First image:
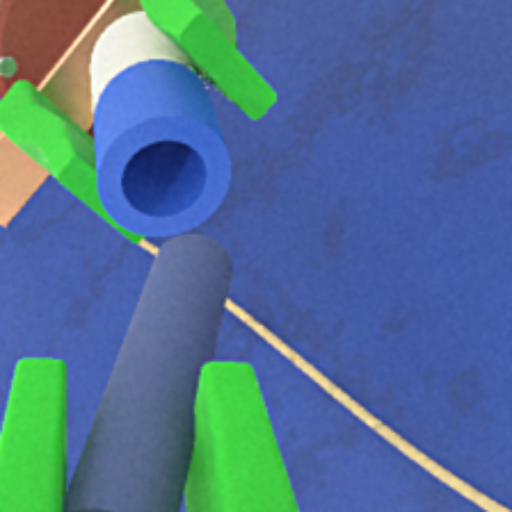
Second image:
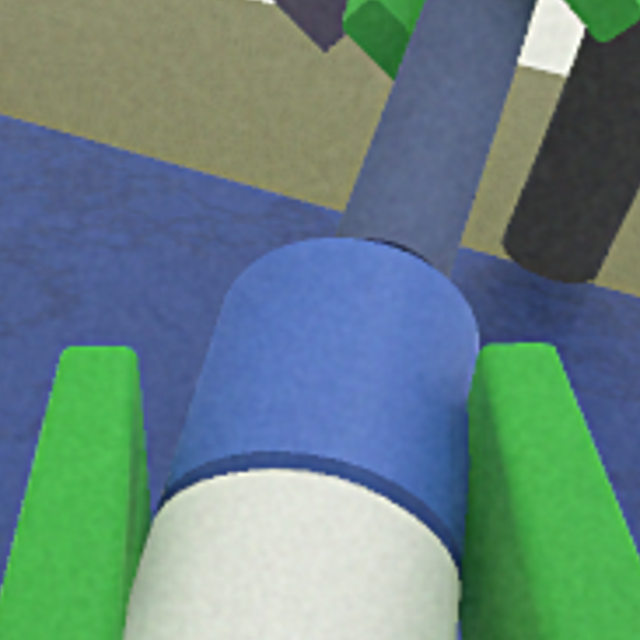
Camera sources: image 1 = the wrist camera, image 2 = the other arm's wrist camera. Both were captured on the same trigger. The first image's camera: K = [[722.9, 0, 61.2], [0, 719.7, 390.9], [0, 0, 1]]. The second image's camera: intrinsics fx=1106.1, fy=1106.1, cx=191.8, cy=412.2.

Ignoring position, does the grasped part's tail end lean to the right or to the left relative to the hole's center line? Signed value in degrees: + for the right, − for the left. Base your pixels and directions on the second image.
7
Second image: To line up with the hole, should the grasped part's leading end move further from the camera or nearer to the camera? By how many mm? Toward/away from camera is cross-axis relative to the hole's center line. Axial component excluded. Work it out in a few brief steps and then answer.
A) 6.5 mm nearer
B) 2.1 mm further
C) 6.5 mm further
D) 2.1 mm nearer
The second image: tip at (383, 278), hole at (346, 342)
The first image: tip at (192, 268), hole at (163, 180)
Let g be the gap along the axis, d the offset away from the second image's camera, and s the offset to the right in the second image
s ≈ 2.4 mm
In the second image it looks 7.1 mm out along the axis: 0.68 g - 0.73 d + 0.01 s = 7.1
In the first image it looks 14.5 mm out along the axis: 0.5 g + 0.7 d + 0.5 s = 14.5
Solving: g = 17.4 mm, d = 6.5 mm
Final answer: A
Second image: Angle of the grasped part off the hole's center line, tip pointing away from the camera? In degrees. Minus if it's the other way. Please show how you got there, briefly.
Tip at (383, 278)
30 mm back along its center line: (456, 72)
If it were straight, that would be at (411, 120)
The difference has a component of 59.1 px nearer to the camera
At about 7.73 px/mm, that's 59.1 / 7.73 = 7.6 mm
Its tail end leans asin(7.6 / 30) = 15° that way, so its tip points further from the camera
Final answer: 15
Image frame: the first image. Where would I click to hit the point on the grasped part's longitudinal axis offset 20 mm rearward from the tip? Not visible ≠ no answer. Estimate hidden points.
(170, 342)
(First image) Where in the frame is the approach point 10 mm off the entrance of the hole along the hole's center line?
(169, 211)
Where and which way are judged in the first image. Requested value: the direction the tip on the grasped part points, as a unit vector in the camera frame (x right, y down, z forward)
[0.28, -0.64, 0.71]
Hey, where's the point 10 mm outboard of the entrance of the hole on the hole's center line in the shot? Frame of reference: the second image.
(360, 270)
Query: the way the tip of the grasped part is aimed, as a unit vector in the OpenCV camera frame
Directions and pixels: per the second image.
[-0.35, 0.83, -0.43]
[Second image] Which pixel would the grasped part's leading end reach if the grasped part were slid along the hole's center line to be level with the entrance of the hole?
(362, 398)
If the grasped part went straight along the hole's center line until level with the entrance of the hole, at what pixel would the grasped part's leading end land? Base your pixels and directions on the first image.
(180, 210)
